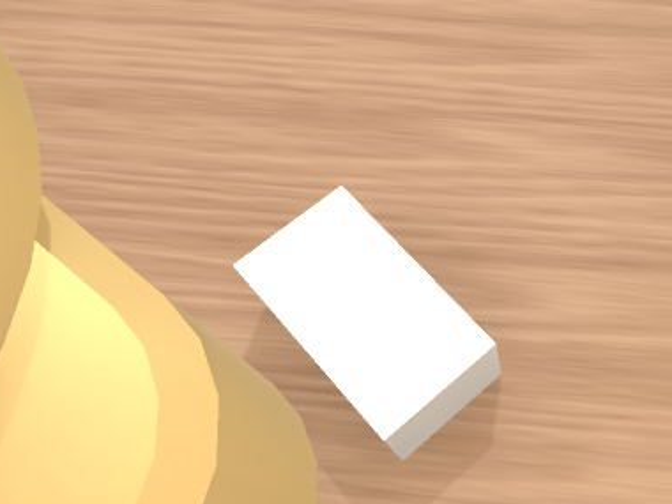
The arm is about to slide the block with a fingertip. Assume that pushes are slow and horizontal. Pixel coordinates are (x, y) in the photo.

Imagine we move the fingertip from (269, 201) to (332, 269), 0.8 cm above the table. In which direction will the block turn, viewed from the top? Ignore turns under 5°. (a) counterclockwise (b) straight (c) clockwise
b
